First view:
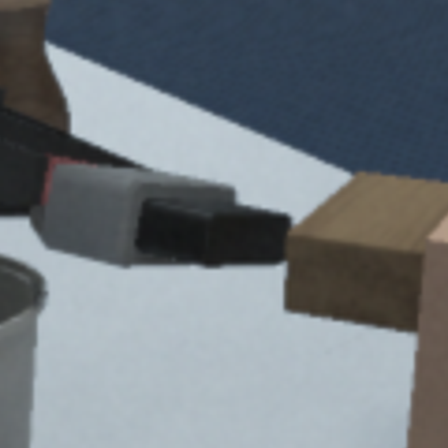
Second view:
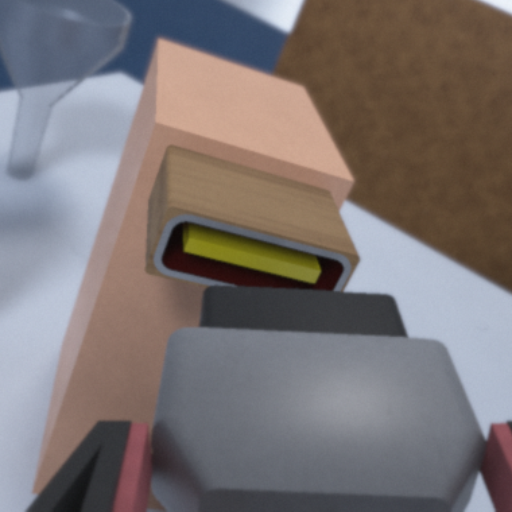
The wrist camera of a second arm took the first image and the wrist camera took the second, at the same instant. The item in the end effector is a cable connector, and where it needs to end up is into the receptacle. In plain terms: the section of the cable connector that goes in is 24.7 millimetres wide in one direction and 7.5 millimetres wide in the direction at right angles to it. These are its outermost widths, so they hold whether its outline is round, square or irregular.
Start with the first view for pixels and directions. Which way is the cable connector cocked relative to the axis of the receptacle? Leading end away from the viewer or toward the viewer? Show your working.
Leading end at (250, 240)
30 mm back along its center line: (76, 201)
If it were straight, that would be at (62, 211)
The difference has a component of 10.6 px away from the viewer
At about 3.19 px/mm, that's 10.6 / 3.19 = 3.3 mm
Its tail end leans asin(3.3 / 30) = 6° that way, so its leading end points toward the viewer
=> Toward

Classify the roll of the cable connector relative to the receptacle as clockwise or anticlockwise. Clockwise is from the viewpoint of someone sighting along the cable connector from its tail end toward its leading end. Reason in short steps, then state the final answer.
Across its leading end, its midline runs from (245, 267) to (256, 213)
Matched to the receptacle, that would run from (249, 266) to (252, 214)
So it's rolled about 17° anticlockwise
=> Anticlockwise

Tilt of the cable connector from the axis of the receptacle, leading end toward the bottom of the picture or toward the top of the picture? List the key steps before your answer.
Leading end at (250, 240)
30 mm back along its center line: (76, 201)
If it were straight, that would be at (62, 211)
The difference has a component of 12.1 px toward the top of the picture
At about 6.85 px/mm, that's 12.1 / 6.85 = 1.8 mm
Its tail end leans asin(1.8 / 30) = 3° that way, so its leading end points toward the bottom of the picture
=> Down

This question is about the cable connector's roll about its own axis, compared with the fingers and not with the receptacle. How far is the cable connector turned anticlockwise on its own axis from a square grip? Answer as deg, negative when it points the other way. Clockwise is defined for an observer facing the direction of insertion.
-3

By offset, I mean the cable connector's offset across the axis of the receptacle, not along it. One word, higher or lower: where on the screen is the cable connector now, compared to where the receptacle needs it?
lower

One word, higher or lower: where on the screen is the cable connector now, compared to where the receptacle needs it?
lower

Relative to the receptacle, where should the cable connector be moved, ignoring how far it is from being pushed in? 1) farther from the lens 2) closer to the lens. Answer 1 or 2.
1

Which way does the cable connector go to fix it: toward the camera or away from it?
Away from the camera, 4.5 mm.
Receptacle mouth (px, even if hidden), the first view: (323, 239)
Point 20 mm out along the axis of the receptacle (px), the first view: (191, 219)
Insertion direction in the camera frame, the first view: [0.87, 0.22, -0.44]
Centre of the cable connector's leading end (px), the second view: (297, 312)
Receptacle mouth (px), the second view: (254, 264)
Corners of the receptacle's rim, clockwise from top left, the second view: (176, 217), (348, 262), (324, 306), (157, 267)
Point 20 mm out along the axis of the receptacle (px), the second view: (276, 370)
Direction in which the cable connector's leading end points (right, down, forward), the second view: [0.00, -0.44, 0.90]
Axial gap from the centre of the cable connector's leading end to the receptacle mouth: 8.8 mm
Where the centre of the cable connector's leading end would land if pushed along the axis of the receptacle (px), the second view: (286, 271)
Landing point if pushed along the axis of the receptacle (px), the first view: (310, 249)

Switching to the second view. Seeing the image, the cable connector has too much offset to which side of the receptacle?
The right

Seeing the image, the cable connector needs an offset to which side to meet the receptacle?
The left

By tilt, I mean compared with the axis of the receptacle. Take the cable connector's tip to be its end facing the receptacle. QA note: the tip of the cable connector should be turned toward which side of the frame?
Left

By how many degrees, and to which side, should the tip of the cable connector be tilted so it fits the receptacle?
6° to the left

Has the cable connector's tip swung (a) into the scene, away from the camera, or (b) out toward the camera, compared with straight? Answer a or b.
a
